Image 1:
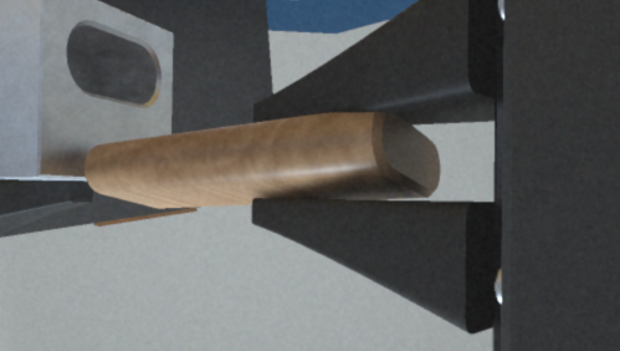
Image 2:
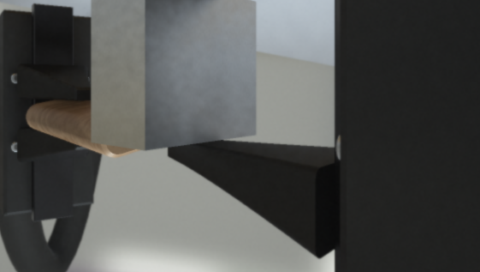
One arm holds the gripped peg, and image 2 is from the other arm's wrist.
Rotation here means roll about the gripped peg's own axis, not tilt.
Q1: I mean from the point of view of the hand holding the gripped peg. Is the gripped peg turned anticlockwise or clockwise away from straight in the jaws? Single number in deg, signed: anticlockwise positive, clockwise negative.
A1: -10.7
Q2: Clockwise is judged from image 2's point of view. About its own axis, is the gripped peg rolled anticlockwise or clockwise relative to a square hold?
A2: Anticlockwise
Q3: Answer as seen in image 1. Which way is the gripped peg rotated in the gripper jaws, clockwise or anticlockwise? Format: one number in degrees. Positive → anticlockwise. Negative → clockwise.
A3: -10.7
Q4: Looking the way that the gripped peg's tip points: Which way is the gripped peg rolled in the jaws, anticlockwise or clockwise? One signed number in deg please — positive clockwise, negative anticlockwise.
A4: 10.7
